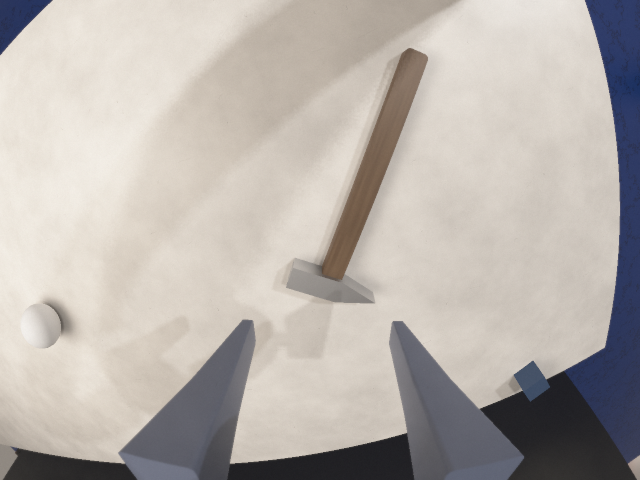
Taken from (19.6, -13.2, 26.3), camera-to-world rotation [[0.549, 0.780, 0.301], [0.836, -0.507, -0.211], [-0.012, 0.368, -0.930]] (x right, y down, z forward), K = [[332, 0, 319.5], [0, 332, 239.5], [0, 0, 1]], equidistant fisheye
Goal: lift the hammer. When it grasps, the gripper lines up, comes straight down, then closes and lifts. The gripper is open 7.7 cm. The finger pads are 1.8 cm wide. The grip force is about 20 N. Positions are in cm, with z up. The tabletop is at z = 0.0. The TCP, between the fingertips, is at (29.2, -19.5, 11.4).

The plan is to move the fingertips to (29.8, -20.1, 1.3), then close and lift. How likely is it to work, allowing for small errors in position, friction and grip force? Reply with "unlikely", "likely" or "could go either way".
could go either way
